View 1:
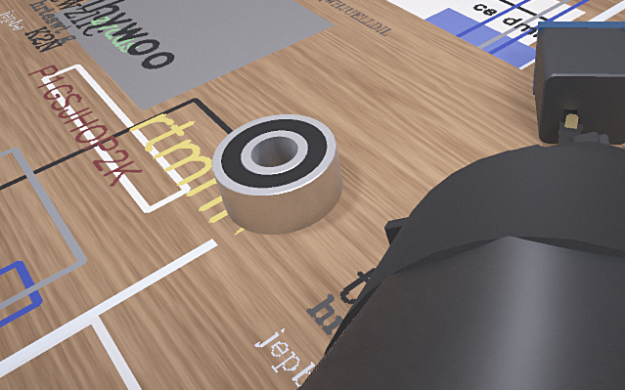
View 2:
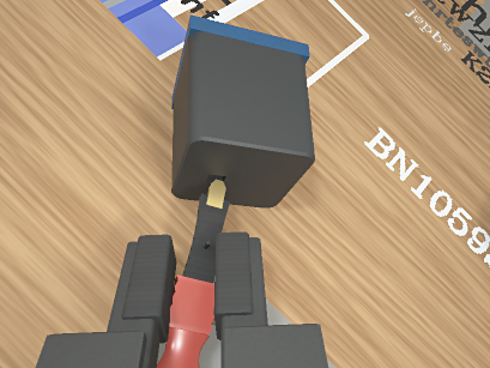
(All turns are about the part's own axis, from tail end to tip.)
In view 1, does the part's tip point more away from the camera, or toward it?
Away
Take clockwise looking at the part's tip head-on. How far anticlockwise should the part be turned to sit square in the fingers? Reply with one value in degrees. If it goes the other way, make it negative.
-17.0
